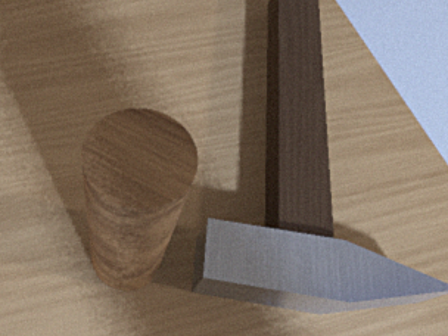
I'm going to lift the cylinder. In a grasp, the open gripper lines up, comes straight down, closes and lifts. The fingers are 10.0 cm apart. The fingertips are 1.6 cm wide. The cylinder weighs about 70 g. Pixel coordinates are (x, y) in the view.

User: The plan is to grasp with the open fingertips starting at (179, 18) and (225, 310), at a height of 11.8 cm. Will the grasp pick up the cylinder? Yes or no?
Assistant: No
